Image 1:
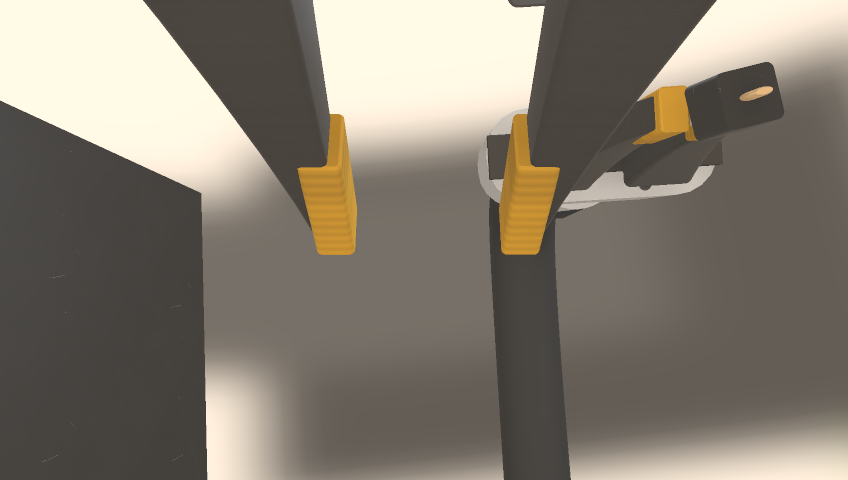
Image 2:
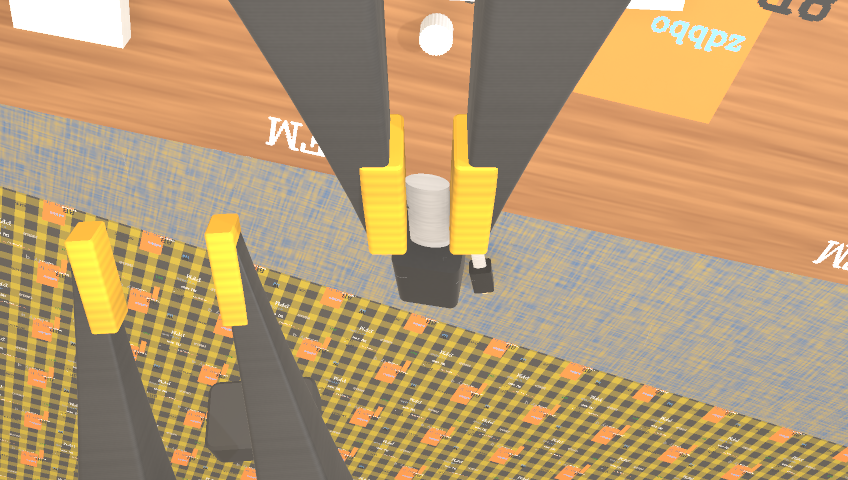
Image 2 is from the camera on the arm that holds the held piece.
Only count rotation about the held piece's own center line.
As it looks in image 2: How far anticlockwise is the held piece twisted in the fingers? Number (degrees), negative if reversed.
-10
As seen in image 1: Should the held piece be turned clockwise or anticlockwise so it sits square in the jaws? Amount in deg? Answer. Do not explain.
clockwise, 10 degrees
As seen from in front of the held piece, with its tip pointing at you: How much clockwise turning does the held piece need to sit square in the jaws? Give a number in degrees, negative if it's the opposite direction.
10
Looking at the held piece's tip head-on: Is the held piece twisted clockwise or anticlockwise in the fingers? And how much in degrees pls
anticlockwise, 10 degrees
